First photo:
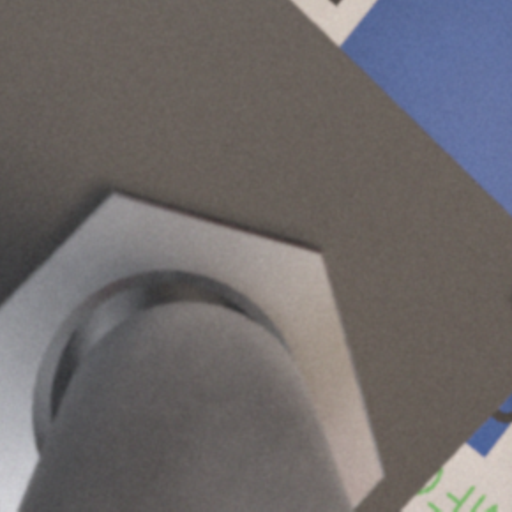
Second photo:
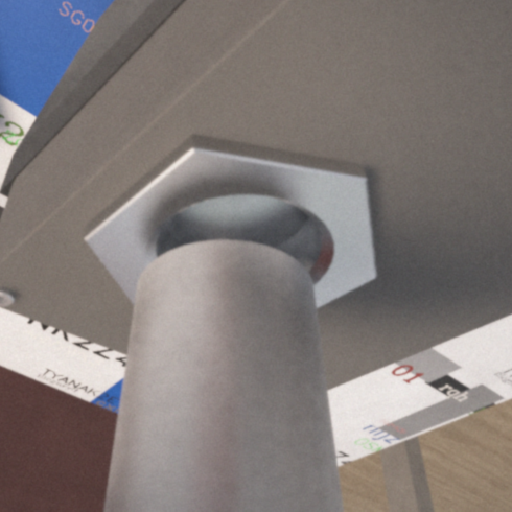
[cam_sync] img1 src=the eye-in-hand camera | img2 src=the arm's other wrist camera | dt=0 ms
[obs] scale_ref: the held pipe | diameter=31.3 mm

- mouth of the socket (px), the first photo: (167, 411)
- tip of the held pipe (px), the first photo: (187, 436)
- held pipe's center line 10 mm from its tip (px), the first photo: (187, 472)
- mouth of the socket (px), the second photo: (239, 260)
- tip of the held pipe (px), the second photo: (225, 295)
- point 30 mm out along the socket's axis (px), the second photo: (251, 423)
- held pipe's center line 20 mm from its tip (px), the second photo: (224, 408)
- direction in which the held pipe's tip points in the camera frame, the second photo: [0.00, -0.72, 0.69]
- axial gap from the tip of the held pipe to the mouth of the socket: 7.7 mm
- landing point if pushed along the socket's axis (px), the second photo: (223, 260)
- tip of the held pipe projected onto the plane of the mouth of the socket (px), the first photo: (190, 412)

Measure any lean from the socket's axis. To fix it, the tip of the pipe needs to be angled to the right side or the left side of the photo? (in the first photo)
It needs to be angled to the right side.

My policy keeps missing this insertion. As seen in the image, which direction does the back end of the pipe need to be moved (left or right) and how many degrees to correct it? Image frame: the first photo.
Left, 3 degrees
